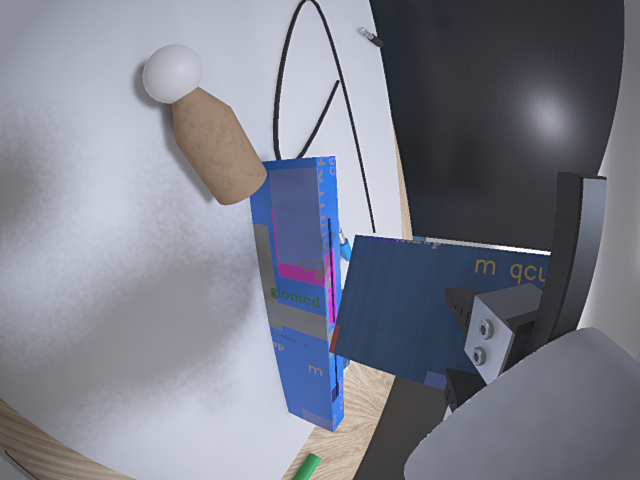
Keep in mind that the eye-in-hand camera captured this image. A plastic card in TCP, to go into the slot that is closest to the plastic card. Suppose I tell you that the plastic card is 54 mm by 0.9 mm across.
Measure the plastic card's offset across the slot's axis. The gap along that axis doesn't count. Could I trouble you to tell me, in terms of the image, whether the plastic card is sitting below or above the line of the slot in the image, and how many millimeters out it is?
Below, 7 mm

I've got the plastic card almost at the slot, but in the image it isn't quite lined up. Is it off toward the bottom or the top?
bottom

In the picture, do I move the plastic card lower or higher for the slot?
Move it higher in the picture.

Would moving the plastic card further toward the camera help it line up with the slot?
No

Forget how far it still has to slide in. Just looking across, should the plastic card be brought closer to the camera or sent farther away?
farther away

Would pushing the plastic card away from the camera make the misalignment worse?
No

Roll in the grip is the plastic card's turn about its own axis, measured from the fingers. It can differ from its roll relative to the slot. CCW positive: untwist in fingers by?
+31°

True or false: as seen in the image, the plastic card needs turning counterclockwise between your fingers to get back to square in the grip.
True

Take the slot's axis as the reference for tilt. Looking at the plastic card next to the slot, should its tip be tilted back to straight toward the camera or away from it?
Its tip should be tilted back toward the camera.

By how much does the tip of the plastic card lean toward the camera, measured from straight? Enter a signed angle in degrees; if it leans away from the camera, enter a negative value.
-7°

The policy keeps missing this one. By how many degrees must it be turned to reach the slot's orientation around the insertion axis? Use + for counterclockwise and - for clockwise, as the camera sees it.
31°

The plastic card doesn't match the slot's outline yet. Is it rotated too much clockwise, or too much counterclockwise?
It's rotated too much clockwise.
